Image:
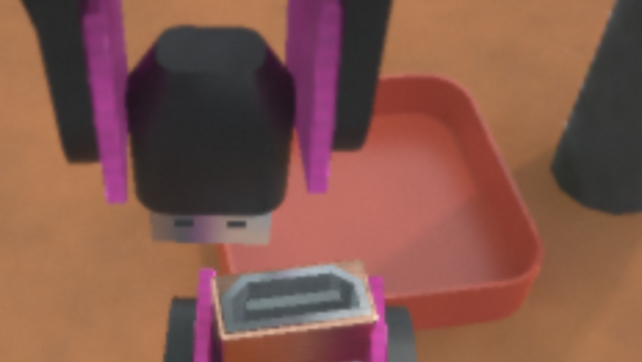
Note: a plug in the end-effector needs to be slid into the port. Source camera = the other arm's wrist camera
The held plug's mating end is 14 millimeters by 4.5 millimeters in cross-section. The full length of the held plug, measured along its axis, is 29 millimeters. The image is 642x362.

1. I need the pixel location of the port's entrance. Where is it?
[293, 296]

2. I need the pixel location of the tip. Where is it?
[210, 228]

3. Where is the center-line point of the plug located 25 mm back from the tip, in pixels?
[210, 80]

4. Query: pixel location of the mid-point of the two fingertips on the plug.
[211, 132]

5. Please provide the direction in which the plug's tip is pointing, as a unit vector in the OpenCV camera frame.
[-0.01, 0.48, 0.88]

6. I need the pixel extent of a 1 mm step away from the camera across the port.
7.2

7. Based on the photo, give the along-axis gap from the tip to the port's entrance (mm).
0.8 mm

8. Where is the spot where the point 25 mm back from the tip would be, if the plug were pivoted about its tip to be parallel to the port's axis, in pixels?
[208, 75]

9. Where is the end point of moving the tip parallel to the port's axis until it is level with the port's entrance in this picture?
[210, 233]

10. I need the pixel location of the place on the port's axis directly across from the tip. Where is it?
[294, 292]

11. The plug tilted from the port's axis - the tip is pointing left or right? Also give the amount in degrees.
Left, 1°

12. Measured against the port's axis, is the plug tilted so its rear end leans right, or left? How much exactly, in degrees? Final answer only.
Right, 1°

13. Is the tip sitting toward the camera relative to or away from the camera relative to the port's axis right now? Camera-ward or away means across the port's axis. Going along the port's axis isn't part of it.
Away

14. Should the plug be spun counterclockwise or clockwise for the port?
Counterclockwise

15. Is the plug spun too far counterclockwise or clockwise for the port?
Clockwise

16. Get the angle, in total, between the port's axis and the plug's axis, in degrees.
2°
